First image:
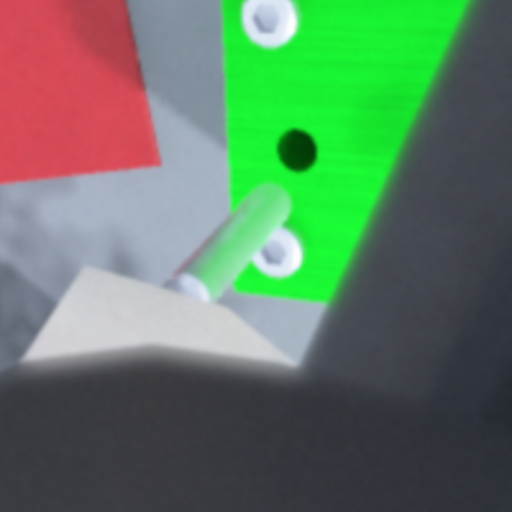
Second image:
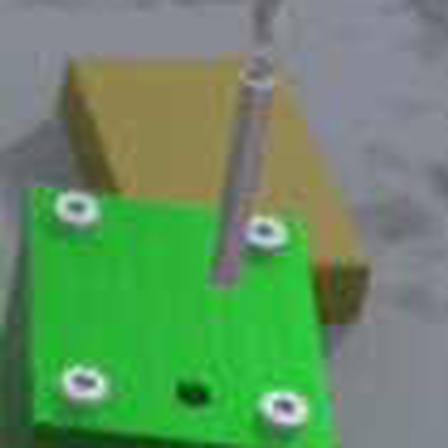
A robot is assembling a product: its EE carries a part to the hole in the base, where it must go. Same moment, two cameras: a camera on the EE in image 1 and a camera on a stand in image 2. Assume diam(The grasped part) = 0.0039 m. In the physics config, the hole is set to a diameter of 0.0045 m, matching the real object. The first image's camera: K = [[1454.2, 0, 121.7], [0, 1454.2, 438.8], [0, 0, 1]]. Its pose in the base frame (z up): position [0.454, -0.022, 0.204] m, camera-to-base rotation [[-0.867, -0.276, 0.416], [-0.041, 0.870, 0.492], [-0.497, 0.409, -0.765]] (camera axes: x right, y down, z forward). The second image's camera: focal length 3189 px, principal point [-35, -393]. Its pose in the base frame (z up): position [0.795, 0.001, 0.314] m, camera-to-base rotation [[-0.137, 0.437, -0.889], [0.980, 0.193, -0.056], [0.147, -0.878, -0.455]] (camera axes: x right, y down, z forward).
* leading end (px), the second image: [221, 283]
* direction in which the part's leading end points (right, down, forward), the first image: [0.34, -0.42, 0.84]
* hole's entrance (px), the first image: [297, 150]
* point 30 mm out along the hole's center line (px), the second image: [241, 186]
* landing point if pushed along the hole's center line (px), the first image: [329, 163]
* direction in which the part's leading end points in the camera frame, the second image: [-0.14, 0.95, 0.30]
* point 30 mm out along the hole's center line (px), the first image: [150, 243]
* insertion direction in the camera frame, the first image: [0.50, -0.41, 0.77]
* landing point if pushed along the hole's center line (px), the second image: [200, 375]
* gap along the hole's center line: 13.6 mm
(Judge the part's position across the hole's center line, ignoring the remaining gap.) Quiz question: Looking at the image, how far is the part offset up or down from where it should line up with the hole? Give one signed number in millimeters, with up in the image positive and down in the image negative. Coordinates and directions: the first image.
-0.8 mm
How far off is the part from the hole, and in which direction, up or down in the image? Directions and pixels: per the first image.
0.8 mm down
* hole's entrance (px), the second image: [193, 394]
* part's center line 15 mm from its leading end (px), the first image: [224, 254]
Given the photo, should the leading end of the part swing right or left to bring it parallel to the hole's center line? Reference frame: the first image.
right
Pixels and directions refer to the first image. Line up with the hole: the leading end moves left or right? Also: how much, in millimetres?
3.5 mm left
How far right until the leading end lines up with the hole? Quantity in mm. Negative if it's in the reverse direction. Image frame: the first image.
-3.5
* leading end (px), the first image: [271, 202]
